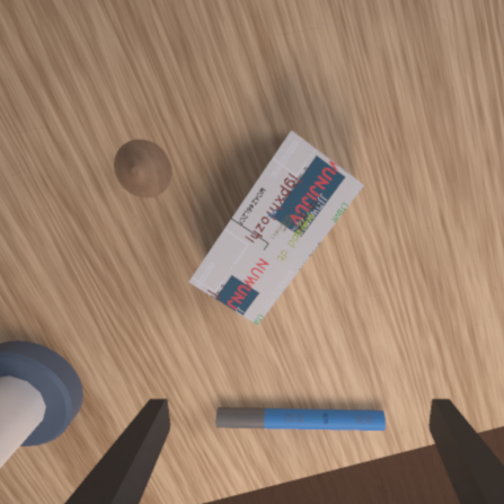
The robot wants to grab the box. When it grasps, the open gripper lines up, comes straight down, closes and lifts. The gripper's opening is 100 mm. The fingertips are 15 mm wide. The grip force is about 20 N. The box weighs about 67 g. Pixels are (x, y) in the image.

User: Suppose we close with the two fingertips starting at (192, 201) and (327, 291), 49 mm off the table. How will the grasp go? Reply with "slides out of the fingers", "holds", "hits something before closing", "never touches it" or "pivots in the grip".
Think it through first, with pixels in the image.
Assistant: Way in: clear.
Between the pads: nothing. They close 5 mm short of it.
Answer: never touches it
